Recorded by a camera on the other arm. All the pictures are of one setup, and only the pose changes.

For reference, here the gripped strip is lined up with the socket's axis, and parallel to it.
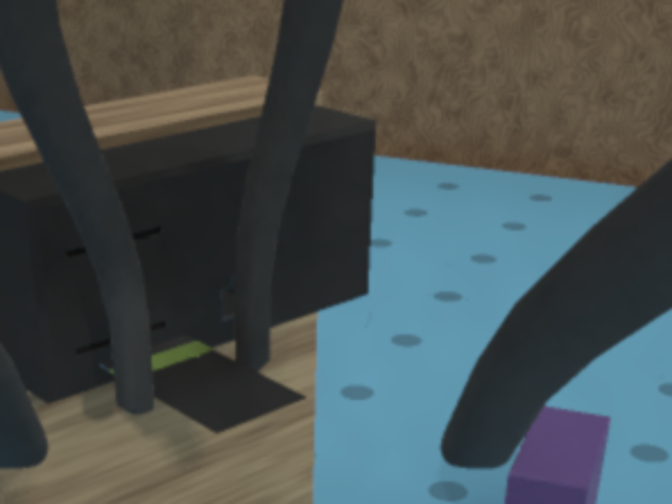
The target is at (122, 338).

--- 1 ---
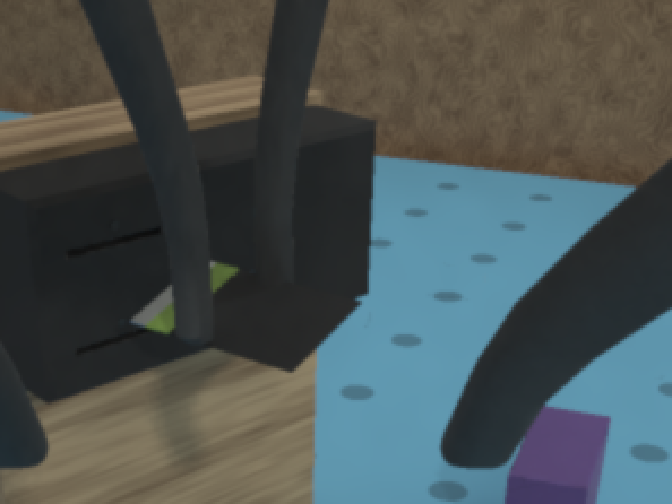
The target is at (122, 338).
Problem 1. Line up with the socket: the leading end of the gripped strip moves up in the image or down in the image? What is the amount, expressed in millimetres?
Down, 13.1 mm
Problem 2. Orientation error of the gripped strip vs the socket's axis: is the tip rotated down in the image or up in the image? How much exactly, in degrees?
Down, 7.5°
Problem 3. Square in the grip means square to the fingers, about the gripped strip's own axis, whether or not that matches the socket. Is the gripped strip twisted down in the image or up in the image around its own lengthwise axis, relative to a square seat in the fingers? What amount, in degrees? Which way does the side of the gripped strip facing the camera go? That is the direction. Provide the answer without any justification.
Down, 16.7°
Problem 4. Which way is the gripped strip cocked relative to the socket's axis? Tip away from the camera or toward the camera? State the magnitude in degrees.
Toward, 9.0°
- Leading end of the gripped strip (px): (166, 290)

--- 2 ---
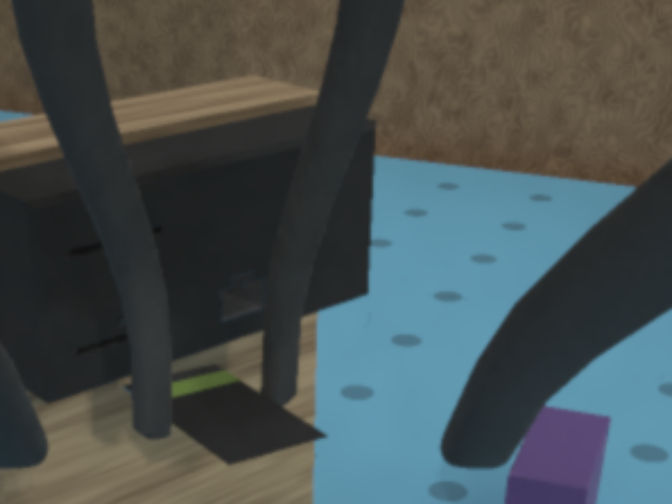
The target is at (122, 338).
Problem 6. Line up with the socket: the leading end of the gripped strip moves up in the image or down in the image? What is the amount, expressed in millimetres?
Up, 2.1 mm
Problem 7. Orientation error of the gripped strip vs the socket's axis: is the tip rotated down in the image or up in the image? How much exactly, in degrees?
Up, 3.1°
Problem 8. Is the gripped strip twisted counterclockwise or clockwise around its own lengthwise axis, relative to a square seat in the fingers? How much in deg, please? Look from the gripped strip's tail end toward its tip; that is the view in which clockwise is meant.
0.0°
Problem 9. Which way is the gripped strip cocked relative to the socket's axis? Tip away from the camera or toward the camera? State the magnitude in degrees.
Away, 4.0°
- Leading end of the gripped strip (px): (169, 375)

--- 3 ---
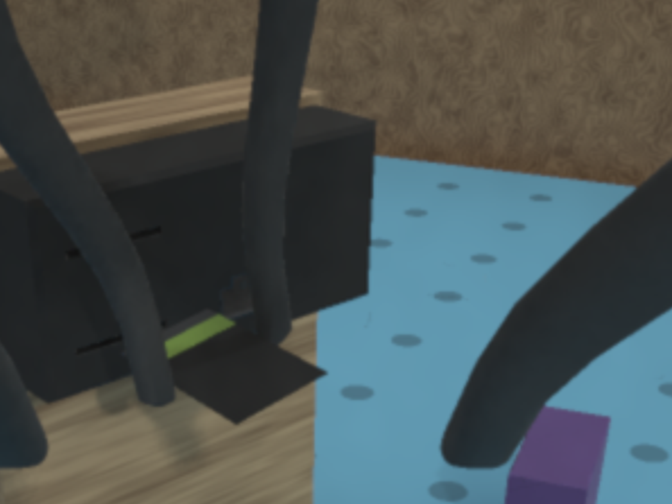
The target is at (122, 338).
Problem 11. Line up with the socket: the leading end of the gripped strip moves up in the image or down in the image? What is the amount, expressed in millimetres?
Down, 5.7 mm
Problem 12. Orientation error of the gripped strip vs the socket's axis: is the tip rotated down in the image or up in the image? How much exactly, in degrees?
Up, 1.6°
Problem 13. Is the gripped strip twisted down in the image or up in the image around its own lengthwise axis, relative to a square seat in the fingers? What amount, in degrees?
0.0°
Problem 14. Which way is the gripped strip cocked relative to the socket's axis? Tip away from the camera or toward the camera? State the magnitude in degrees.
Away, 1.2°
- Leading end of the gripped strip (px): (165, 330)

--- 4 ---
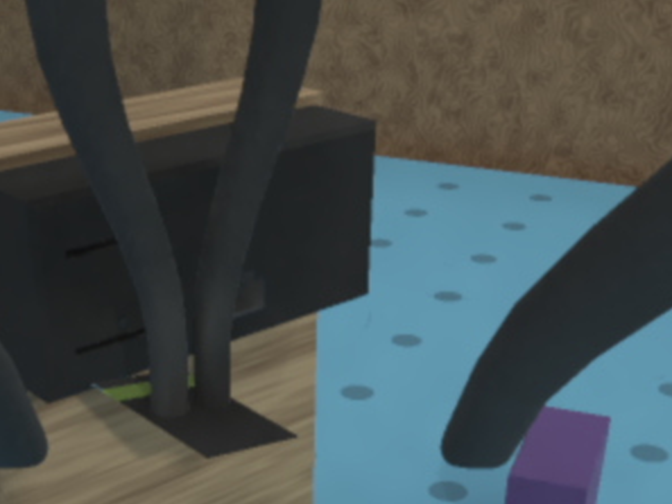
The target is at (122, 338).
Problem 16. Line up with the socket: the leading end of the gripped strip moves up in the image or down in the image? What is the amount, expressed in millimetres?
Up, 5.6 mm
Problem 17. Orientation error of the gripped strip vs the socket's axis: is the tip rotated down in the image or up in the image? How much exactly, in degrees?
Up, 0.8°
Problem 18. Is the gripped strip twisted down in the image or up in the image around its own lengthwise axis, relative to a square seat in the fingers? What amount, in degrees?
Up, 8.5°
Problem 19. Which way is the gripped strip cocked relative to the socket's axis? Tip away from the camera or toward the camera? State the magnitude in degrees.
Away, 0.3°
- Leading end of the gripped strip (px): (137, 376)

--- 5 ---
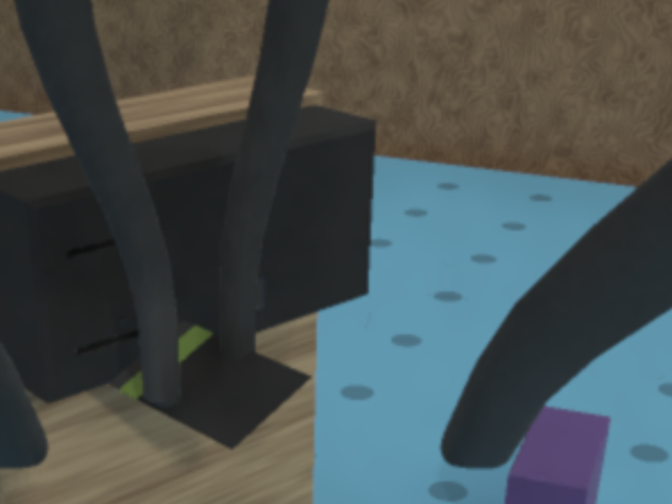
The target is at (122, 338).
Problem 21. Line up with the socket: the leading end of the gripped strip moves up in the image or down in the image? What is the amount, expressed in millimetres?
Up, 0.2 mm
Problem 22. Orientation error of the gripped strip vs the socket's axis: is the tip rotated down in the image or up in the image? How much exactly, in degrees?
Down, 2.2°
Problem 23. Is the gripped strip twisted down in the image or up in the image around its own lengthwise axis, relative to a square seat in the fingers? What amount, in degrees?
Down, 21.1°
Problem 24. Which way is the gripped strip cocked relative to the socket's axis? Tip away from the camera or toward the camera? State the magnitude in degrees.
Toward, 1.5°
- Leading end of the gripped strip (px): (146, 352)

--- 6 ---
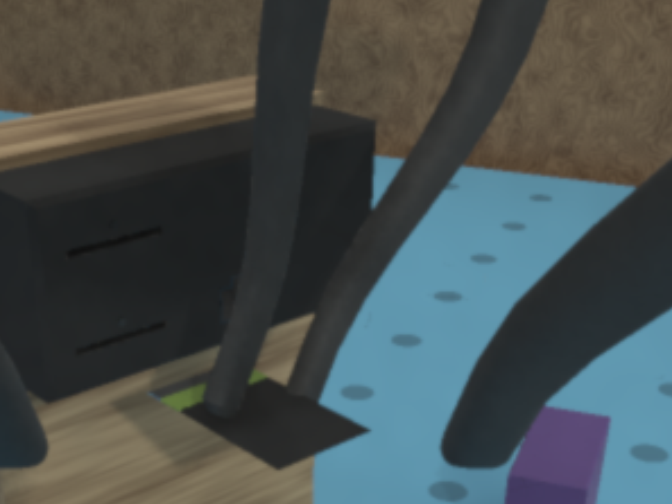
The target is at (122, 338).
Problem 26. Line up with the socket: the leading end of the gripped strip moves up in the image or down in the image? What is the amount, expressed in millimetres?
Down, 0.1 mm
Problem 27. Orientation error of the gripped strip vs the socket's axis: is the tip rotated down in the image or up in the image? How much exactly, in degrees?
Up, 0.2°
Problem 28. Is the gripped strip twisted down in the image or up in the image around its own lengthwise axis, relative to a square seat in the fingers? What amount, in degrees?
Down, 27.6°
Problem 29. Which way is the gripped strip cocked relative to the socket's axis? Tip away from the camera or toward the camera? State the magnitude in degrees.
Away, 0.2°
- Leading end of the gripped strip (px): (194, 376)

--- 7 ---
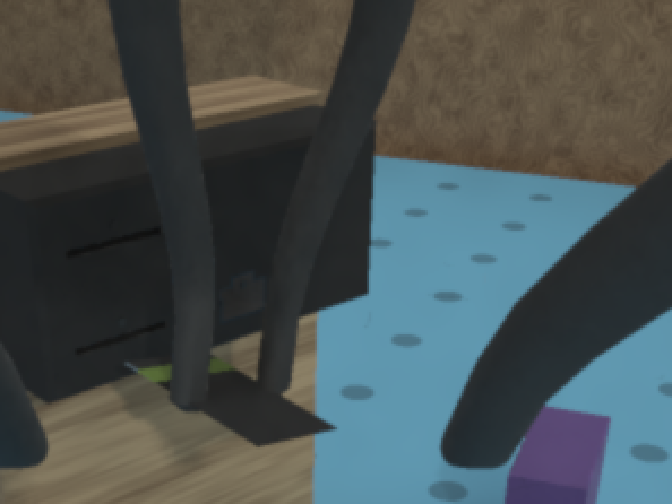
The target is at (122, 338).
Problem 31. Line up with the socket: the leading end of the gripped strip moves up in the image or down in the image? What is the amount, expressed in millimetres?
Down, 1.0 mm
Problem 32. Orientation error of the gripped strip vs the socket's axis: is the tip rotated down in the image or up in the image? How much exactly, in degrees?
Up, 2.1°
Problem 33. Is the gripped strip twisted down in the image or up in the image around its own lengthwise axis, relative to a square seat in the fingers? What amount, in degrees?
Up, 3.0°
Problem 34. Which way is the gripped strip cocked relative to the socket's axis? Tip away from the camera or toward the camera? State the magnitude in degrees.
Toward, 6.4°
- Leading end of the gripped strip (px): (166, 357)
